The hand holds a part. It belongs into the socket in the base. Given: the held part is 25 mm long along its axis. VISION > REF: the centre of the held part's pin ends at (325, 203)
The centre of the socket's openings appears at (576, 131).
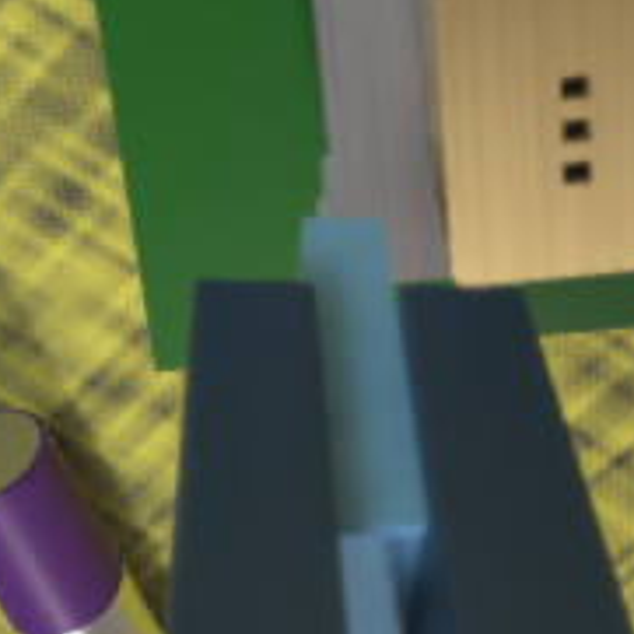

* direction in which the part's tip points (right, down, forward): [0.06, -0.58, 0.81]
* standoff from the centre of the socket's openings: 4.4 mm
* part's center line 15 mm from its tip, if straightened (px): (352, 408)
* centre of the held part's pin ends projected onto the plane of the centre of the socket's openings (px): (318, 153)
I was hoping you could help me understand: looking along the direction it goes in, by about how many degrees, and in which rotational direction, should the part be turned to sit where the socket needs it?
8.8° counterclockwise
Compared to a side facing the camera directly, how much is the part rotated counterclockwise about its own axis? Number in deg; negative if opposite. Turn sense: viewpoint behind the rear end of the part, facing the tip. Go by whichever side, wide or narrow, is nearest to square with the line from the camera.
-9.2
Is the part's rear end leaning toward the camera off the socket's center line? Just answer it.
no
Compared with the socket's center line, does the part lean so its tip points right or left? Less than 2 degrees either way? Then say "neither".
neither
